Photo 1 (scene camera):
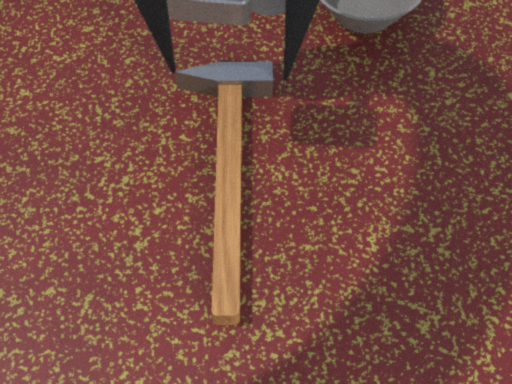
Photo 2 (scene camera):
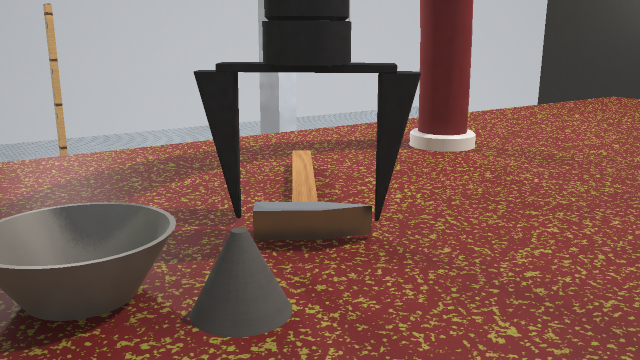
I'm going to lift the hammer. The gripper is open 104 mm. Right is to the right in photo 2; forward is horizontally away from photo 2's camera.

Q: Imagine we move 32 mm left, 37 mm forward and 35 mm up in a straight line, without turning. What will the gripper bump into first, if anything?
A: The hammer
